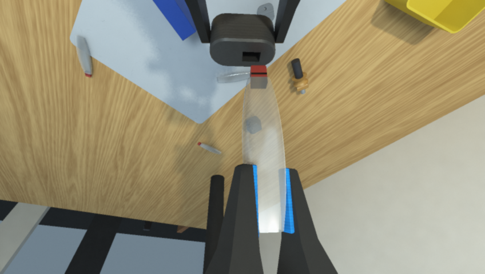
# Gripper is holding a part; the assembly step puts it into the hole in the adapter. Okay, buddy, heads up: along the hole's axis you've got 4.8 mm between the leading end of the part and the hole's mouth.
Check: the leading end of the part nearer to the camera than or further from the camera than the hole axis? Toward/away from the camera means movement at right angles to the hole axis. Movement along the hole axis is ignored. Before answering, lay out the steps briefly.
Tip at (257, 68), hole at (251, 56)
Gap along the axis ≈ 4.8 mm
Pushed straight in, it lands at (257, 61)
Its miss has a component of 4.4 px further from the camera
Scale that way ≈ 1.45 px/mm
Offset = 4.4 / 1.45 = 3.0 mm
So: further

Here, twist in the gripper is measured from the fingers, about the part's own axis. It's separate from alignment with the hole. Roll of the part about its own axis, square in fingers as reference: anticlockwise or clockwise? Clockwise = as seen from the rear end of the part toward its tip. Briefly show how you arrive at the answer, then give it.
Across its tip, its midline runs from (251, 68) to (264, 68)
Square in the fingers, that would run from (252, 66) to (263, 71)
So it's rolled about 31° anticlockwise
So: anticlockwise

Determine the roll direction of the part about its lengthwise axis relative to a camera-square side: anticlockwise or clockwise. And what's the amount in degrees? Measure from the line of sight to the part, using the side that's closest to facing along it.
clockwise, 9°

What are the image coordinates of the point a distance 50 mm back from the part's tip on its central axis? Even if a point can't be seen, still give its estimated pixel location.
(264, 168)

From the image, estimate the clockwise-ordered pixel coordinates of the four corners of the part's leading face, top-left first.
(251, 65), (265, 65), (263, 71), (250, 71)

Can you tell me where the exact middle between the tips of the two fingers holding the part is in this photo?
(268, 167)

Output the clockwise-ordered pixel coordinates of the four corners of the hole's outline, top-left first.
(242, 51), (260, 52), (259, 61), (242, 61)

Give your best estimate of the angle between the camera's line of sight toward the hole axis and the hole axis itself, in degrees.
47°

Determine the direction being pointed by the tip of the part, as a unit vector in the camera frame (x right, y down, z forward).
[-0.02, -0.95, 0.33]

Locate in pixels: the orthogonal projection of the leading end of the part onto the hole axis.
(251, 64)
